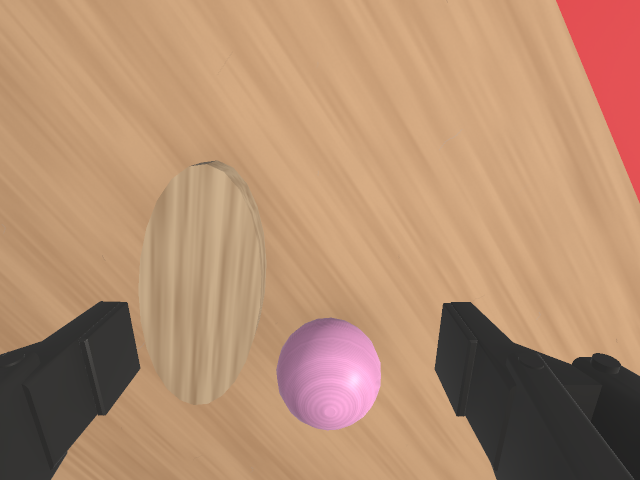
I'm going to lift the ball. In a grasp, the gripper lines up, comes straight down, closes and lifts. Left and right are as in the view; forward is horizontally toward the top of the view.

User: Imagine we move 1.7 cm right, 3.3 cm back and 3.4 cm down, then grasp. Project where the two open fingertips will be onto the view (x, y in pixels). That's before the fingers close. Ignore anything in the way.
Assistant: (230, 357) and (444, 357)

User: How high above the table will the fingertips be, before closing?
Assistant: 2.6 cm

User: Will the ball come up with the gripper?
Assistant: Yes.
